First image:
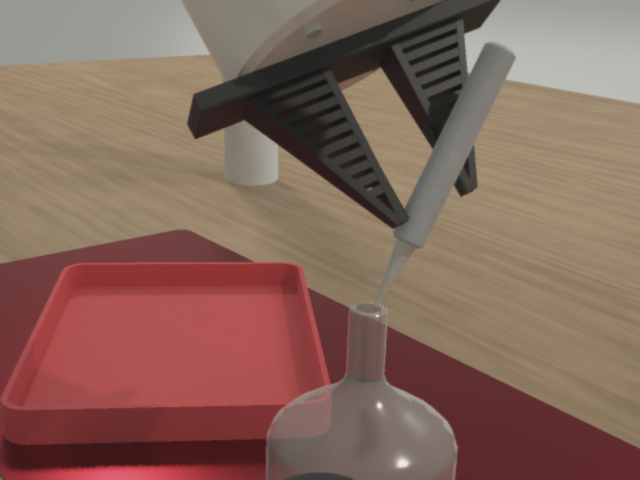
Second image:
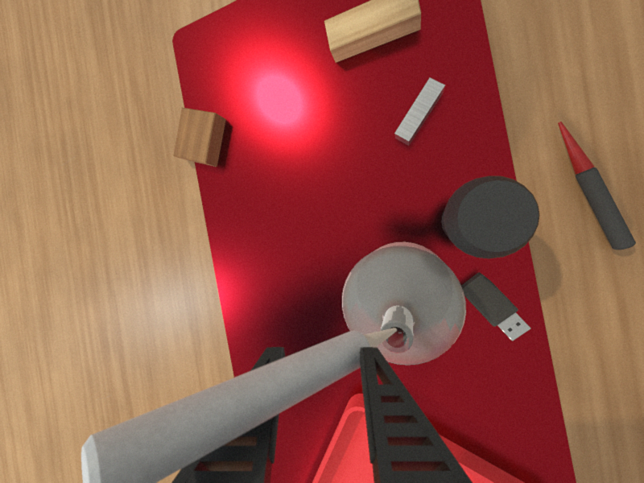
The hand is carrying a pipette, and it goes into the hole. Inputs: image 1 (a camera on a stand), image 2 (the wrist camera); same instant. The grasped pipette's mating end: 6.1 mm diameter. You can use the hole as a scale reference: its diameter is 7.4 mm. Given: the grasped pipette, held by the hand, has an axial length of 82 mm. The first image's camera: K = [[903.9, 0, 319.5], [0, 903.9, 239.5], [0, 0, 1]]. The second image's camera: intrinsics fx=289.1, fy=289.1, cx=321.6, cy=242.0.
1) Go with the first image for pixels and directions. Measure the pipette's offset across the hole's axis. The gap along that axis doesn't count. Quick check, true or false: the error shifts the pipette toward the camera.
True
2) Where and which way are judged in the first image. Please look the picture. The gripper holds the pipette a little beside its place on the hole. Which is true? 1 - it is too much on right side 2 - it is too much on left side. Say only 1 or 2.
1
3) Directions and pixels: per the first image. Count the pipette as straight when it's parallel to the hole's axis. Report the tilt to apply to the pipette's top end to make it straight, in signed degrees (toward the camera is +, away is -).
+15°
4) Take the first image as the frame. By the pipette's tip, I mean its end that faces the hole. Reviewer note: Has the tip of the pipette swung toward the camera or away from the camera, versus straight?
The tip has swung 15° toward the camera.
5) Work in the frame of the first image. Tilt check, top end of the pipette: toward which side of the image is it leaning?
Right
